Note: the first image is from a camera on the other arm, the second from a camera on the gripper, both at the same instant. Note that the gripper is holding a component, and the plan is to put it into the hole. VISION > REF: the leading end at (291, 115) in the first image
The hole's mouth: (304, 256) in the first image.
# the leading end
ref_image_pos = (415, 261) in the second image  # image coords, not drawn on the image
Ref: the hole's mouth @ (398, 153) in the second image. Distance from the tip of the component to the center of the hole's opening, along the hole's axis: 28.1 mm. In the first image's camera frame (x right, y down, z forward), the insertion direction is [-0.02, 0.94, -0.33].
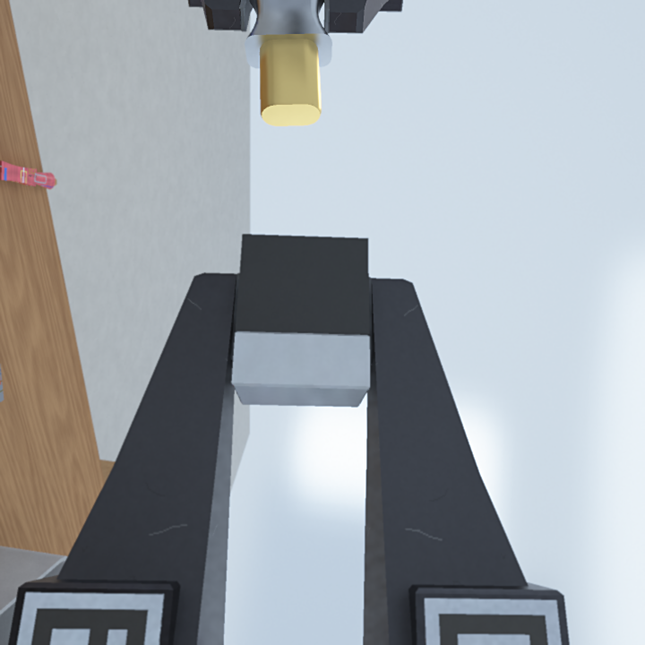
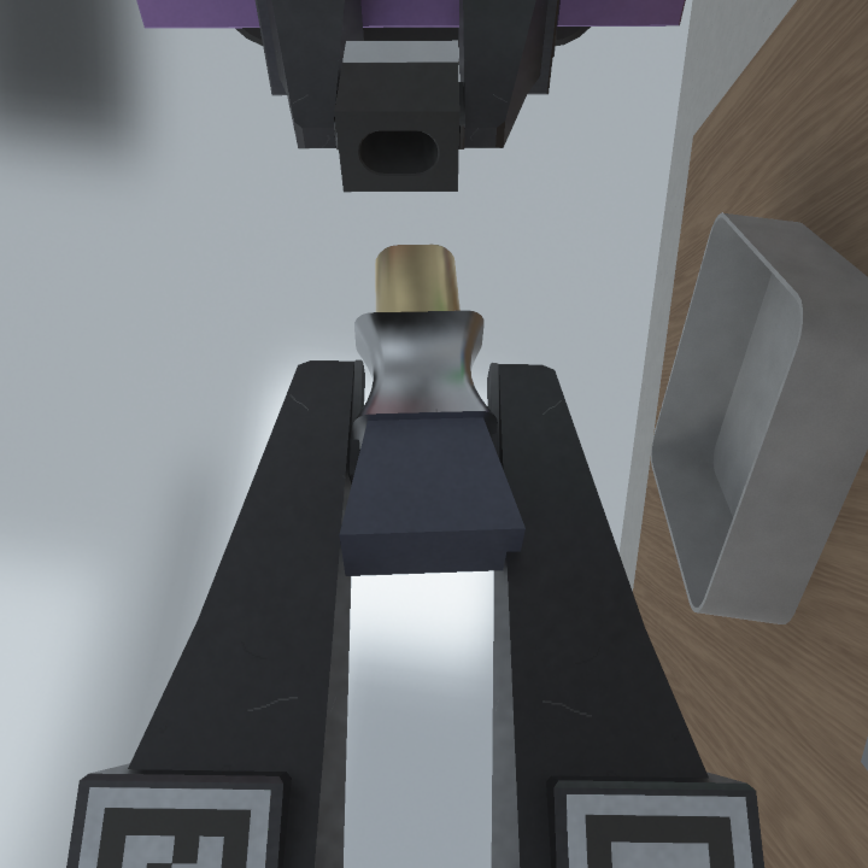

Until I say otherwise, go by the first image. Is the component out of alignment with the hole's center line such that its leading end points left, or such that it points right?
Right
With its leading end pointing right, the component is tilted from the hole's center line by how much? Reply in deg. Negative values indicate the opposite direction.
3.5
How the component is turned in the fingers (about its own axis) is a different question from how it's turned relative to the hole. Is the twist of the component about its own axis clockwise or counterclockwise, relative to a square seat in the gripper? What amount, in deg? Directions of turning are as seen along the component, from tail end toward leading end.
0.0°
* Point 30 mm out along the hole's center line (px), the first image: (309, 109)
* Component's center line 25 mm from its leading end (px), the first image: (287, 11)
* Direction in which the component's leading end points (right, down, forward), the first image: [0.04, 0.94, -0.33]
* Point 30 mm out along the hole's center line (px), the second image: (391, 273)
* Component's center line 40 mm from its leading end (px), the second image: (428, 498)
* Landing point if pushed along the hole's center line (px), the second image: (418, 150)
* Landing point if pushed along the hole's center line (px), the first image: (285, 254)
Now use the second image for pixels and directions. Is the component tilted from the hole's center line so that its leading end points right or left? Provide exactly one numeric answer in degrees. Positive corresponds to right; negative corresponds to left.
-3.5
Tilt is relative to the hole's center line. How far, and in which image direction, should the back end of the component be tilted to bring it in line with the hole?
3.5° to the left
